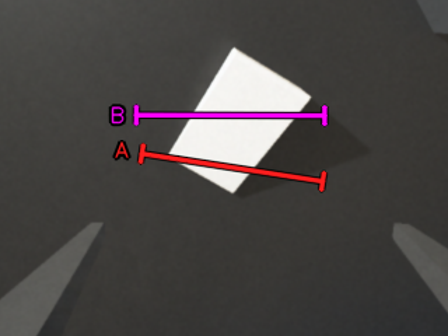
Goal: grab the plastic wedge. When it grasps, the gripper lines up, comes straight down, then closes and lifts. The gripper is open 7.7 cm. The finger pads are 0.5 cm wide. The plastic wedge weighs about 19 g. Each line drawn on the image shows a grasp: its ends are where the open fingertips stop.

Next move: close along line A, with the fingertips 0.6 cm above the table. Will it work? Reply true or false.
false
